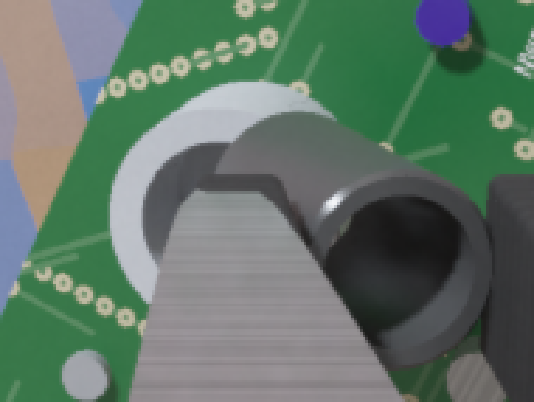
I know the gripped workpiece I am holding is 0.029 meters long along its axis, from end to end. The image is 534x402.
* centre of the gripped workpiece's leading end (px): [294, 196]
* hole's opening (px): [222, 224]
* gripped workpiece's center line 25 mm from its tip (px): [381, 258]
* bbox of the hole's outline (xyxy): [141, 142, 305, 304]
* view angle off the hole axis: 21 degrees
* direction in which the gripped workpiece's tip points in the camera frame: [-0.16, -0.14, 0.98]
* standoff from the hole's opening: 4.9 mm
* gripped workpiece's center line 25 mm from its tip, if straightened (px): [227, 272]
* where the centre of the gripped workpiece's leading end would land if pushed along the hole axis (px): [305, 183]
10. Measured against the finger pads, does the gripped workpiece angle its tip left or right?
left
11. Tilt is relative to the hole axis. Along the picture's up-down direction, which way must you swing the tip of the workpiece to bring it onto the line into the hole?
Upward
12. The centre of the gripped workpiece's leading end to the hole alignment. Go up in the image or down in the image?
down
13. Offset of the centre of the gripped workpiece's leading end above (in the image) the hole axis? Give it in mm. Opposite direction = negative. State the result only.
4.6
